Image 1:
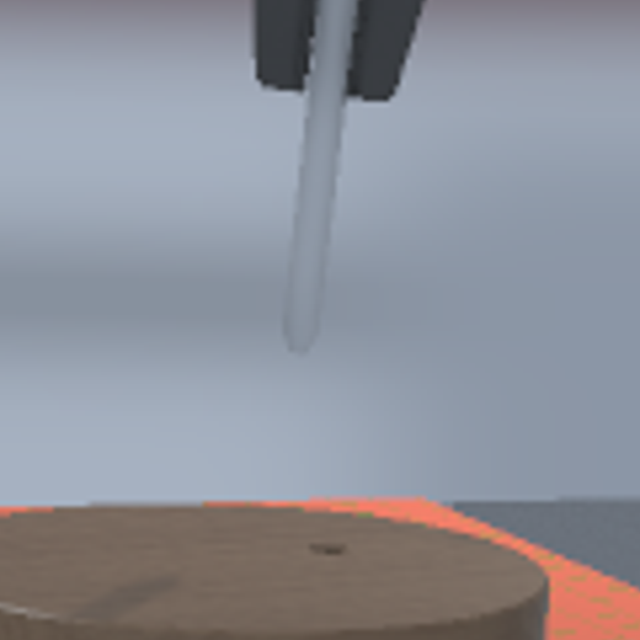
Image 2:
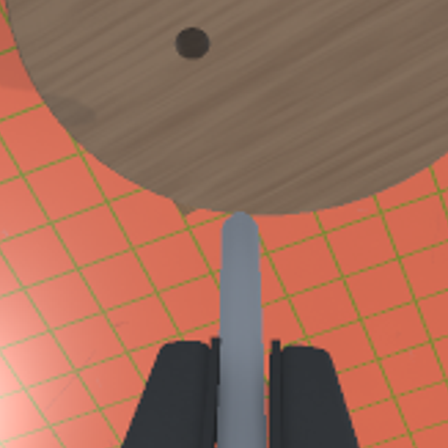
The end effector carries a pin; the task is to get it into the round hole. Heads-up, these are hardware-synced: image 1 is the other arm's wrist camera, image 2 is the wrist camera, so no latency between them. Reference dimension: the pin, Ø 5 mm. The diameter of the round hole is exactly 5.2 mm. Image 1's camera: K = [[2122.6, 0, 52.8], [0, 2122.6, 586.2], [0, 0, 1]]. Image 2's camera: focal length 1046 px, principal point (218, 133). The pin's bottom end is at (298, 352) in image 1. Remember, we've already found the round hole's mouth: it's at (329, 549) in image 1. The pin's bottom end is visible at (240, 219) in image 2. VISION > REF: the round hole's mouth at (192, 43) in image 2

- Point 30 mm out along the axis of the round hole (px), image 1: (340, 315)
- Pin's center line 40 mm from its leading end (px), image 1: (332, 44)
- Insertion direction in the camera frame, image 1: [-0.02, 0.98, 0.21]
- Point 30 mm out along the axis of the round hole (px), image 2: (200, 145)
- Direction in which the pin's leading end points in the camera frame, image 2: [0.01, -0.44, 0.90]
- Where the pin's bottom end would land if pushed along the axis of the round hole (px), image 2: (228, 133)
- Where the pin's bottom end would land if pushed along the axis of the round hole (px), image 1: (290, 525)

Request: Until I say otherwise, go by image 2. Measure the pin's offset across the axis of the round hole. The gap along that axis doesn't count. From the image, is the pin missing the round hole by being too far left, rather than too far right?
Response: No

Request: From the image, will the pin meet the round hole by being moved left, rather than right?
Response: Yes

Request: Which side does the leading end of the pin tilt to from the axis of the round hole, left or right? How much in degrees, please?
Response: Right, 3.6 deg

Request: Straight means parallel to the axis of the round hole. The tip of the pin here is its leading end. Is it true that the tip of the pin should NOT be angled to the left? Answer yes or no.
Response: no

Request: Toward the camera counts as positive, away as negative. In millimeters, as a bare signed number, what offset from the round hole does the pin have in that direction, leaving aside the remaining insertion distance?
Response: -15.9

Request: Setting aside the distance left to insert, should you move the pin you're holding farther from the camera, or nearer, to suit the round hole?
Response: Nearer

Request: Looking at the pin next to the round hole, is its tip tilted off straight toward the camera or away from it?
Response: Its tip is tilted off away from the camera.

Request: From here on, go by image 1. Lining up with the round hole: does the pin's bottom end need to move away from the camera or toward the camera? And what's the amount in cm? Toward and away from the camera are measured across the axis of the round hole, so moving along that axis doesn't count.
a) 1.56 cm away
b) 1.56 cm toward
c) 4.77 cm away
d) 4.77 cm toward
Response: b

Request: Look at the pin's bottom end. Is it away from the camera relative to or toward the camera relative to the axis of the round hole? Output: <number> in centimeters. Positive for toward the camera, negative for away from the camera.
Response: -1.56

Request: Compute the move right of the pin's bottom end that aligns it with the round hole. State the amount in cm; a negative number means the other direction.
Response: +0.53
